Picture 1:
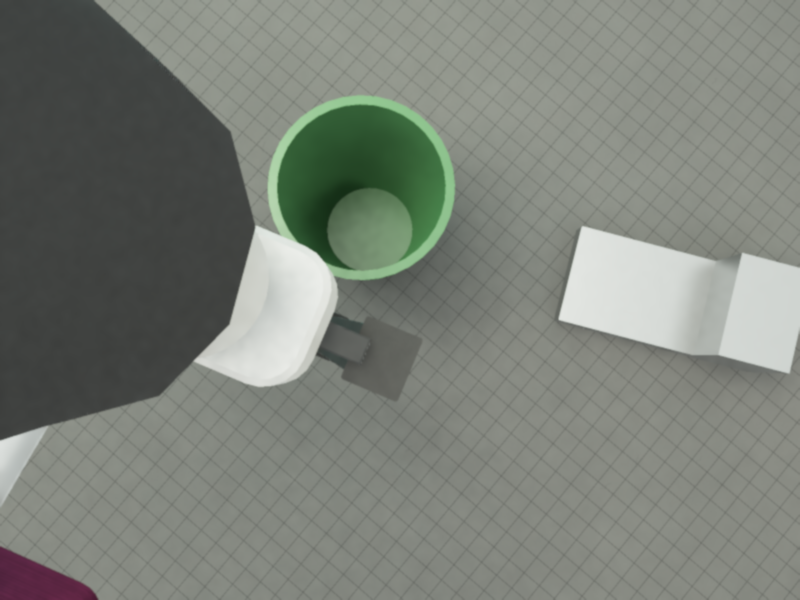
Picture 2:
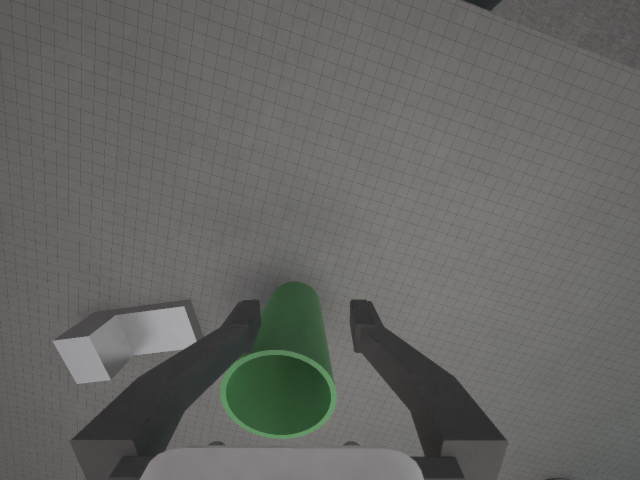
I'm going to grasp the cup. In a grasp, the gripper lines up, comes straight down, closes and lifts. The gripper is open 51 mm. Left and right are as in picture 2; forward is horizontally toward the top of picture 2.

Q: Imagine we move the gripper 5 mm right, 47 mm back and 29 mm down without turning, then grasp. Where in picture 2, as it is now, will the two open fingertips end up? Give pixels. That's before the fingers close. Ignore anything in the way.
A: (280, 345) and (350, 345)

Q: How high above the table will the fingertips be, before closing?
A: 72 mm

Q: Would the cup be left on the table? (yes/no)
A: no

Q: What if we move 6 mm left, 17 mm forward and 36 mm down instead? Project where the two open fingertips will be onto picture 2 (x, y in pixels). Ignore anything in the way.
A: (262, 260) and (337, 260)

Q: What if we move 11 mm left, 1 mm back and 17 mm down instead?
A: (249, 298) and (329, 298)

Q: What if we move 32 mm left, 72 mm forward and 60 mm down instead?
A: (227, 175) and (299, 174)
